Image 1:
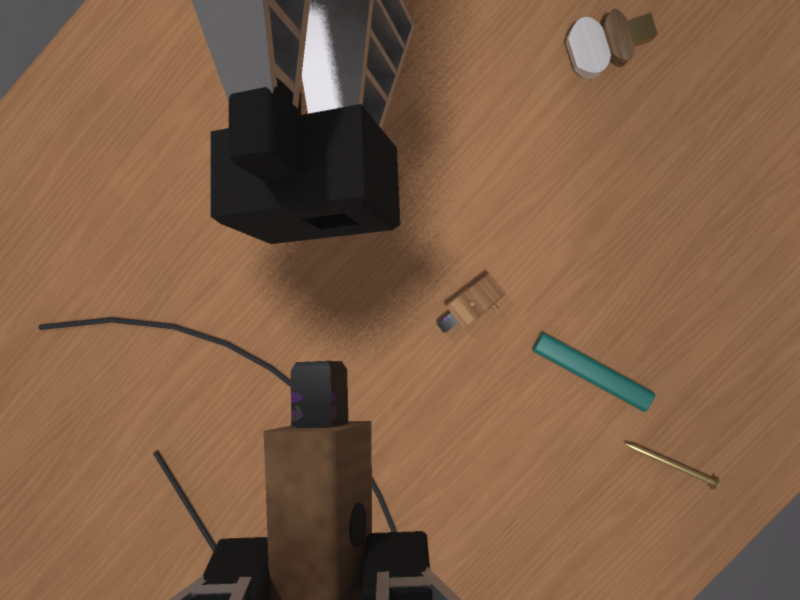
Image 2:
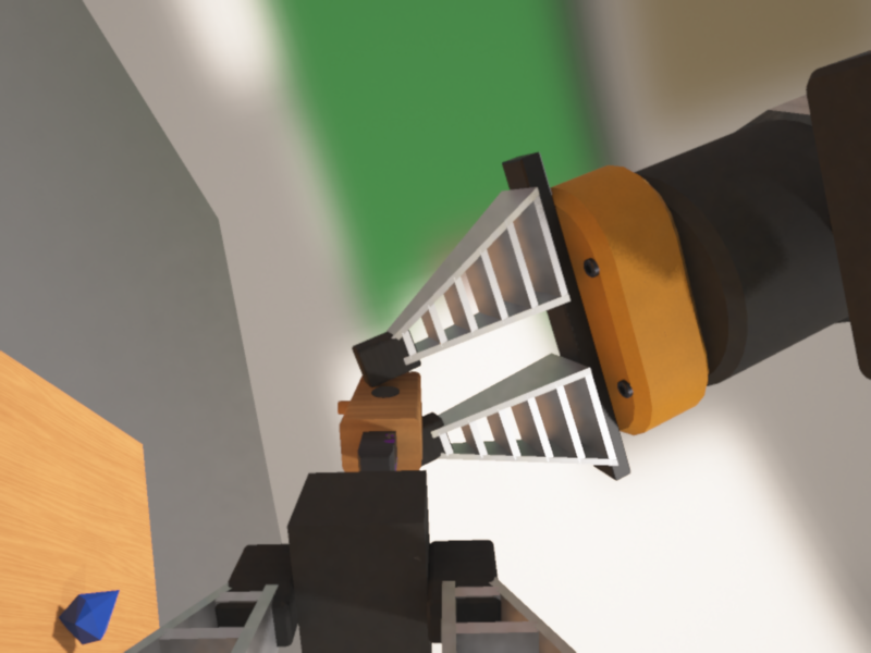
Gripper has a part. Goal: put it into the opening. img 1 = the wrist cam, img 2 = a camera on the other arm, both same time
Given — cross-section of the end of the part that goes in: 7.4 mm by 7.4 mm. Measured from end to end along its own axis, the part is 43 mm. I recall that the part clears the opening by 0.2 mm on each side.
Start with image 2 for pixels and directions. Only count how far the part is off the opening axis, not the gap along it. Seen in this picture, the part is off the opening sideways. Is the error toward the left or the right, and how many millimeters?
Toward the left, 2.8 mm
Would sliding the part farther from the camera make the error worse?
Yes
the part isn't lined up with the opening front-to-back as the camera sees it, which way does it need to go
forward, toward the camera
